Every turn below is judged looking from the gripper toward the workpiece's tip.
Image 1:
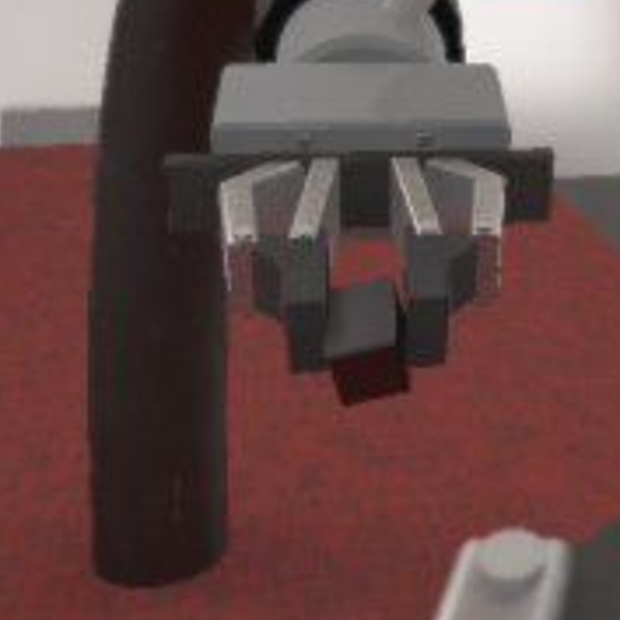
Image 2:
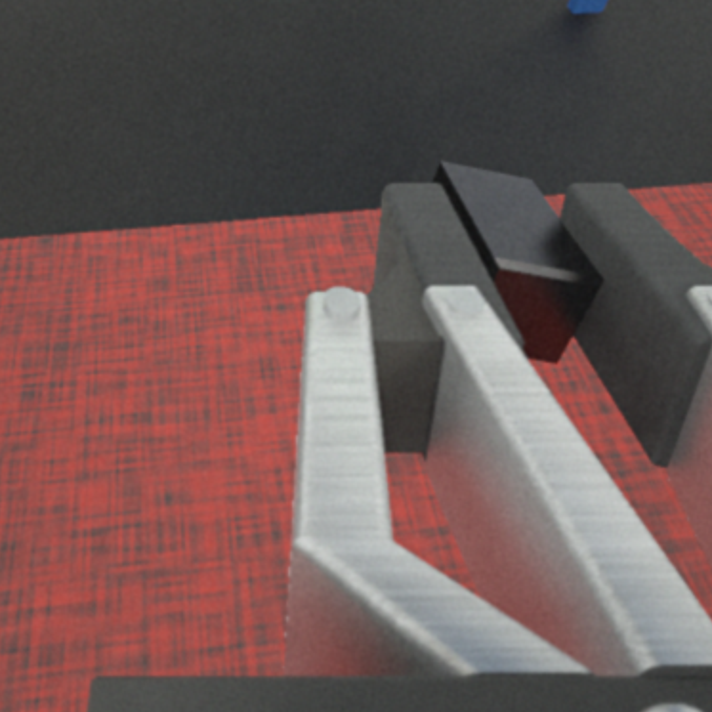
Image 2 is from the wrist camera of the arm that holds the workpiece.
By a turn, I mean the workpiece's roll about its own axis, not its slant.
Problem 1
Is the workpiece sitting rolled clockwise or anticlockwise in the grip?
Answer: clockwise
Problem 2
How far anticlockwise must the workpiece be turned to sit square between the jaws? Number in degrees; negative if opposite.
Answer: 13
